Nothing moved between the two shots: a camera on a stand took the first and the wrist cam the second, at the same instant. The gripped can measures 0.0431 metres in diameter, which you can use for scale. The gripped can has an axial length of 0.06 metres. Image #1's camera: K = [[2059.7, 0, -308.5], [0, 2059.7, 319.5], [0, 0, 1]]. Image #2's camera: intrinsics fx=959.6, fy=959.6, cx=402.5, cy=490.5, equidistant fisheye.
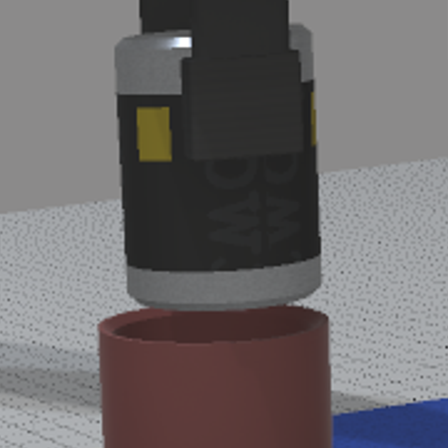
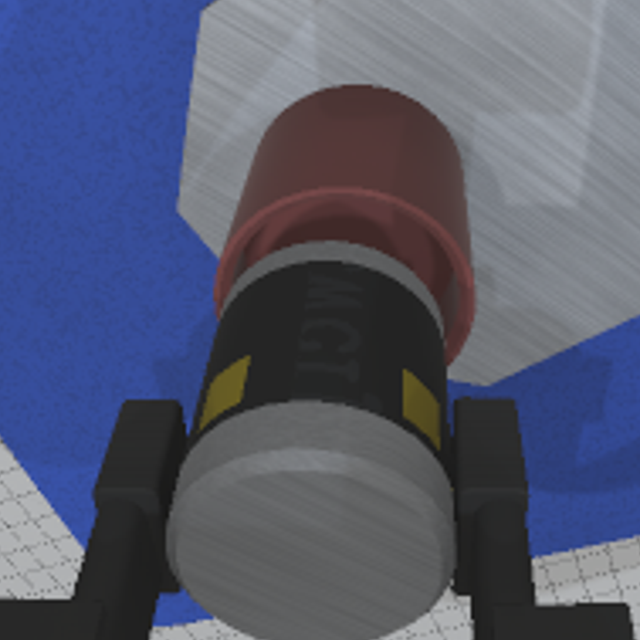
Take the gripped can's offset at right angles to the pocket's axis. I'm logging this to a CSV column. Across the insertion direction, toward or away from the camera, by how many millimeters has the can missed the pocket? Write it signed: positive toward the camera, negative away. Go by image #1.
1.5
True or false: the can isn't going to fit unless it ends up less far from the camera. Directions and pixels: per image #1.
False
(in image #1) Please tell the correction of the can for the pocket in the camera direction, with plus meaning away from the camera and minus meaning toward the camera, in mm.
+1.5 mm
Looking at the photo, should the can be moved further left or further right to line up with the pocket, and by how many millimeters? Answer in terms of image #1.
Further left, 2.9 mm
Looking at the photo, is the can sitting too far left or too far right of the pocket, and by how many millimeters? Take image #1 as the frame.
Too far right, 2.9 mm
